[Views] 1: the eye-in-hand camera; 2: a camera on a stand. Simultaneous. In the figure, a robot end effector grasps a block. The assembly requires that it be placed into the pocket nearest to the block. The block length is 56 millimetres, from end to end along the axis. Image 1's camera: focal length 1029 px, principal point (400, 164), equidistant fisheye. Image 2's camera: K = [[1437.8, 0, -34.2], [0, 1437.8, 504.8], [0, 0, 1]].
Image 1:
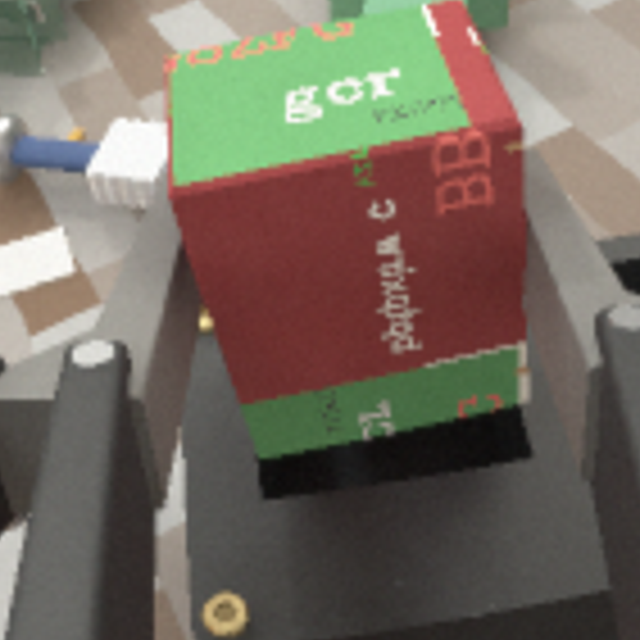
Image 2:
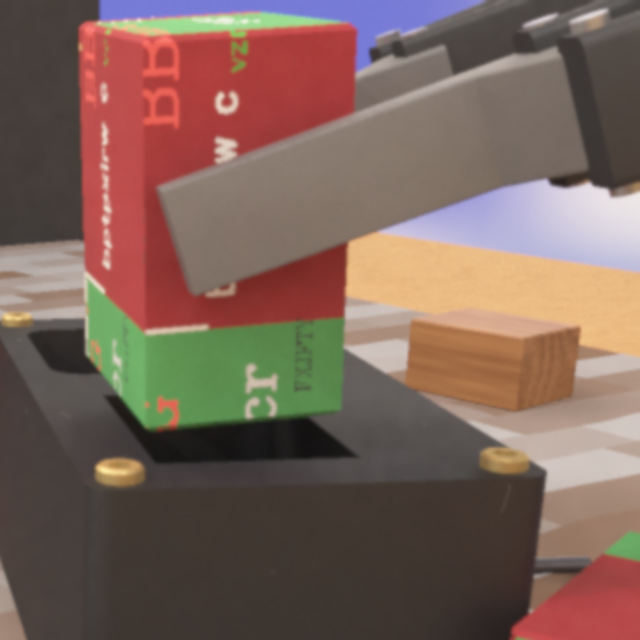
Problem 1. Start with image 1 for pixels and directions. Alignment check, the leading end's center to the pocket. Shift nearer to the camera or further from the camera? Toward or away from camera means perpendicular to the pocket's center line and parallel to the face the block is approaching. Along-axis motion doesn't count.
nearer
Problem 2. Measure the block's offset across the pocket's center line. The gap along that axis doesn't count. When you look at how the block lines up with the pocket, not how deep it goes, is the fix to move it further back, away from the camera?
No
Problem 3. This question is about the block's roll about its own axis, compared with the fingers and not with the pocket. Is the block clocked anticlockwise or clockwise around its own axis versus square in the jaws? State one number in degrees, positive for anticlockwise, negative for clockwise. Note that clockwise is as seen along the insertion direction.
6.6
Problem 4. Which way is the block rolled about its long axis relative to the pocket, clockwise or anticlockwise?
anticlockwise
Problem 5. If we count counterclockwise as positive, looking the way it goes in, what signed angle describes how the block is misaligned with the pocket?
2.2°
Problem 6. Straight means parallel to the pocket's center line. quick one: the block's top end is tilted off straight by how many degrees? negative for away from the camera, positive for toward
-2.9°
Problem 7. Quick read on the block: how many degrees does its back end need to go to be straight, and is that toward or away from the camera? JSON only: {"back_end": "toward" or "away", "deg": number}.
{"back_end": "toward", "deg": 2.9}
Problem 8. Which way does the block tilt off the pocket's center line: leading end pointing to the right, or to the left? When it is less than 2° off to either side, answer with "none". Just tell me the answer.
right
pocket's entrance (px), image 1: (383, 400)
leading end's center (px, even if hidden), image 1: (377, 362)
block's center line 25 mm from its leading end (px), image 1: (358, 256)
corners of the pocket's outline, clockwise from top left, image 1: (247, 344), (492, 308), (534, 458), (261, 501)
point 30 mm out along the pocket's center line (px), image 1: (373, 285)
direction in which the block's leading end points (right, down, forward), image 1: [0.10, 0.76, 0.65]
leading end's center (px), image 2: (204, 385)
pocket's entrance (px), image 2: (221, 423)
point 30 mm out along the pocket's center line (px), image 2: (230, 240)
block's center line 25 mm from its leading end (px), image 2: (205, 232)
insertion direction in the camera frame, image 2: [0.00, 0.95, 0.31]
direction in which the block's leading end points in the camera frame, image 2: [0.05, 0.93, 0.36]
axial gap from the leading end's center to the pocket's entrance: 7 mm
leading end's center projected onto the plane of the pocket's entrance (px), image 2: (202, 424)
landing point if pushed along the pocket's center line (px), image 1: (379, 385)
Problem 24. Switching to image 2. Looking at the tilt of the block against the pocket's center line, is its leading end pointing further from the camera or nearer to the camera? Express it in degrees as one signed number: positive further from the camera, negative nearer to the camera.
3.7
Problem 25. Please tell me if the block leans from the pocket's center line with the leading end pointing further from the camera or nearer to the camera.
further
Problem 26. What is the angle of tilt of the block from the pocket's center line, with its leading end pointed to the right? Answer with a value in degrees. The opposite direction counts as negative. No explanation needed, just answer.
2.2
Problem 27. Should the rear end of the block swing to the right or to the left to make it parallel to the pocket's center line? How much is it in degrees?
2.2° right
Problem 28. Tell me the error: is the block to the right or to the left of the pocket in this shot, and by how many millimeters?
To the left, 3 millimeters
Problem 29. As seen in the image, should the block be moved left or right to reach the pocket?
Right
